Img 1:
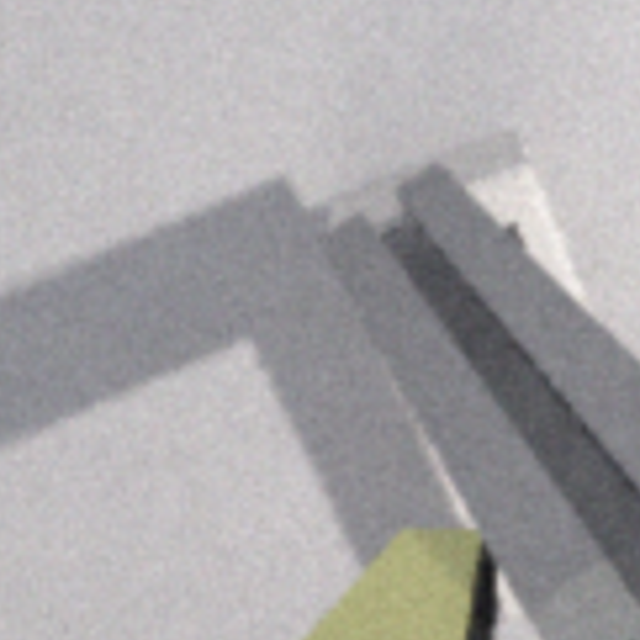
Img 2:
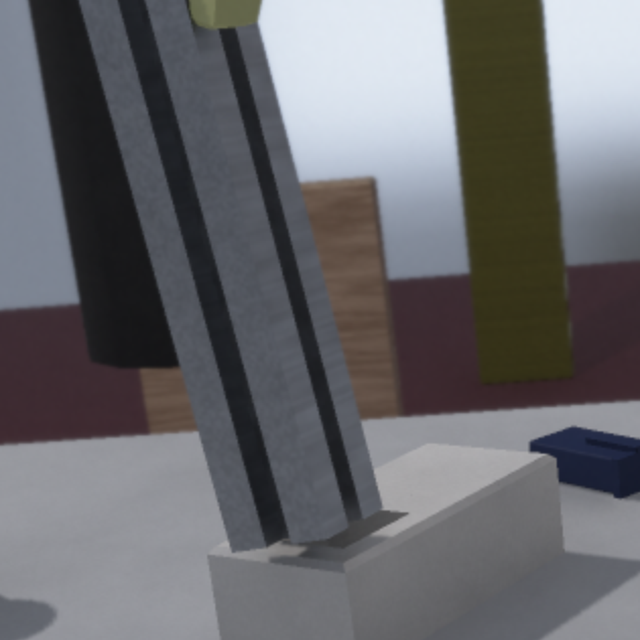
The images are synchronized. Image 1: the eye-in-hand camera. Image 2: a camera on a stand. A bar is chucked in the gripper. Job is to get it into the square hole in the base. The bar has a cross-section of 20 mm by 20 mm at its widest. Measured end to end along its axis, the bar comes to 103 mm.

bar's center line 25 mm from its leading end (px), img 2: (271, 393)
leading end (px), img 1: (412, 254)
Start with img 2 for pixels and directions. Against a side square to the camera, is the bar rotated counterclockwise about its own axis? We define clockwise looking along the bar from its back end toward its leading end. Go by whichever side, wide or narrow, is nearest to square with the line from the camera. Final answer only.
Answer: no
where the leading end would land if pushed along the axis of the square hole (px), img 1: (412, 245)
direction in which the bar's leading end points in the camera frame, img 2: [0.23, 0.95, 0.22]
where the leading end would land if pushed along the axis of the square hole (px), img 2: (311, 550)
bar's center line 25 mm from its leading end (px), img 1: (454, 309)
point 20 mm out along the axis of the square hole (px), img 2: (319, 420)
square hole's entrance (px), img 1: (477, 308)
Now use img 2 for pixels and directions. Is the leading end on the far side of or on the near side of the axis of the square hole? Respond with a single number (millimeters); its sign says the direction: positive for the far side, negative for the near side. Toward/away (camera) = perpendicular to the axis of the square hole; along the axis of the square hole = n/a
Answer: -13
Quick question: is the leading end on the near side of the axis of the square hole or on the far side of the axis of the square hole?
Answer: near side
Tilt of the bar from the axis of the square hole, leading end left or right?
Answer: right
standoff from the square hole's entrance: 4 mm
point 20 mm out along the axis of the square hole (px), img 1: (487, 362)
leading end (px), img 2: (308, 530)
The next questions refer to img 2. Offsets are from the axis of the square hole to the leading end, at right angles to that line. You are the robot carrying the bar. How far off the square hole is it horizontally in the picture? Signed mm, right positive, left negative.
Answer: -5 mm
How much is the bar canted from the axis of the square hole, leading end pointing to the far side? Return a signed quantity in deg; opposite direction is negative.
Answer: -8.3
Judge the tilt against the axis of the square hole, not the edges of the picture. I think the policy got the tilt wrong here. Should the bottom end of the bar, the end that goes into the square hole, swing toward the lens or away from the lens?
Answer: away
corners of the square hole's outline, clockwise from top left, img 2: (254, 537), (323, 503), (410, 513), (343, 548)
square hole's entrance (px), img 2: (333, 525)
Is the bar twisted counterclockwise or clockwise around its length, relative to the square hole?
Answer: counterclockwise
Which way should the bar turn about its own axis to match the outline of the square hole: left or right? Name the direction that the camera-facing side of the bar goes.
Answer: left
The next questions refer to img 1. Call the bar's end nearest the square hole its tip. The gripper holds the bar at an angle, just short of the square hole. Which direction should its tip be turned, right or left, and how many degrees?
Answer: Right, 10.8 degrees
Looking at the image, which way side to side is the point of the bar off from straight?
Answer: Left
